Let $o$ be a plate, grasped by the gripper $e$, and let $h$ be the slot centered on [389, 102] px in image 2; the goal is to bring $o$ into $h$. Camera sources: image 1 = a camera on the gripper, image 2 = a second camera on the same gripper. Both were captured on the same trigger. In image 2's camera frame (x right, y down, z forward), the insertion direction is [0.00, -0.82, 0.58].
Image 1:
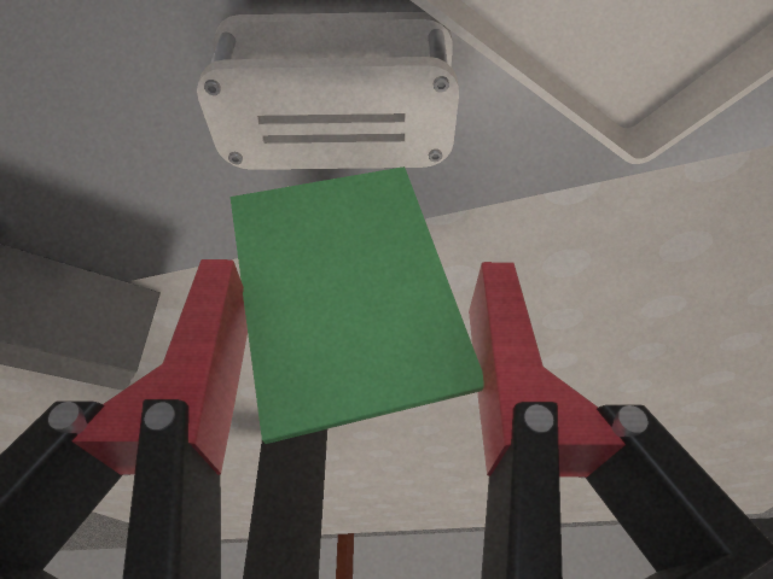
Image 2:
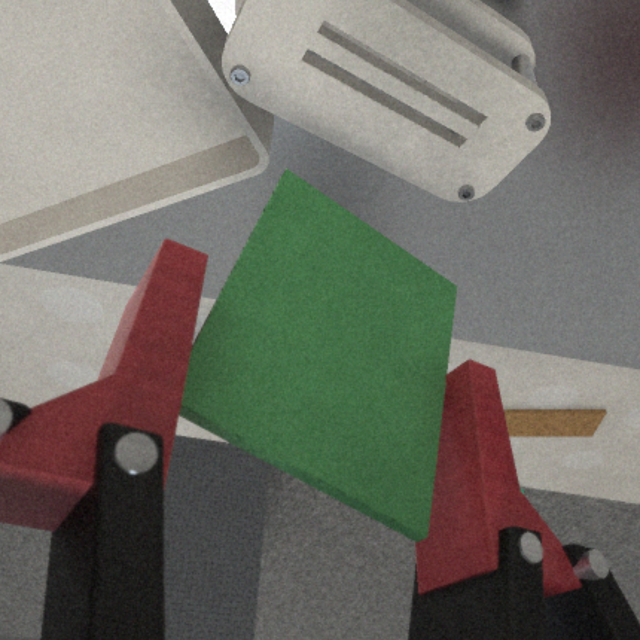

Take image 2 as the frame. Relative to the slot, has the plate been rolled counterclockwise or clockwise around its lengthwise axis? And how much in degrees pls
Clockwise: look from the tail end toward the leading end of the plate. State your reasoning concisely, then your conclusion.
Across its leading end, its midline runs from (283, 172) to (453, 289)
Matched to the slot, that would run from (282, 174) to (455, 287)
So it's rolled about 2° clockwise
=> 2° clockwise
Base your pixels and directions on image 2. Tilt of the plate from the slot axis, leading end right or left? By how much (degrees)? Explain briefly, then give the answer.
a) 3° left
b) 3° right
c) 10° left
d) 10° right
Leading end at (372, 233)
50 mm back along its center line: (319, 416)
If it were straight, that would be at (375, 450)
The difference has a component of 52.7 px left
At about 6.23 px/mm, that's 52.7 / 6.23 = 8.5 mm
Its tail end leans asin(8.5 / 50) = 10° that way, so its leading end points right
=> d
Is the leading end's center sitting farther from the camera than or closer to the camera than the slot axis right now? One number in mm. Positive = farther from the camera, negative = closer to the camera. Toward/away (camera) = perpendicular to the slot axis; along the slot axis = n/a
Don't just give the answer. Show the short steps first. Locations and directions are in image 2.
Image 2: leading end at (372, 233), slot at (389, 102)
Image 1: leading end at (319, 184), slot at (331, 119)
Let g be the gap along the axis, d the offset away from image 2's camera, and s the offset to the right in image 2
s ≈ -4.4 mm
In image 2 it looks 25.6 mm out along the axis: 0.56 g + 0.83 d + 0.02 s = 25.6
In image 1 it looks 15.9 mm out along the axis: 0.61 g - 0.57 d + 0.56 s = 15.9
Solving: g = 36.2 mm, d = 6.5 mm
=> 6.5
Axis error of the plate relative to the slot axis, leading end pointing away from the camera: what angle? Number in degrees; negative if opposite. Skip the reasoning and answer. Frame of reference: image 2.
11
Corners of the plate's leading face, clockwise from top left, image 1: (229, 196), (404, 165), (404, 173), (232, 203)
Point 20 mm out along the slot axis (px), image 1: (327, 164)
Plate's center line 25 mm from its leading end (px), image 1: (340, 263)
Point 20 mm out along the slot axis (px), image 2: (391, 157)
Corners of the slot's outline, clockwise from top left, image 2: (307, 49), (467, 139), (459, 147), (301, 60)
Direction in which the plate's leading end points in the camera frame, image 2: [0.18, -0.69, 0.70]
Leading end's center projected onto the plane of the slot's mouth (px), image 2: (371, 126)
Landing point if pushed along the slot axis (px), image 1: (328, 96)
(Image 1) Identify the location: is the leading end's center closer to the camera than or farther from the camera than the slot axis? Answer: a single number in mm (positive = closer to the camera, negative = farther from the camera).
7.6
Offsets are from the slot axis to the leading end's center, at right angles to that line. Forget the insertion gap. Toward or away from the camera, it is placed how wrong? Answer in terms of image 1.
Too much toward the camera
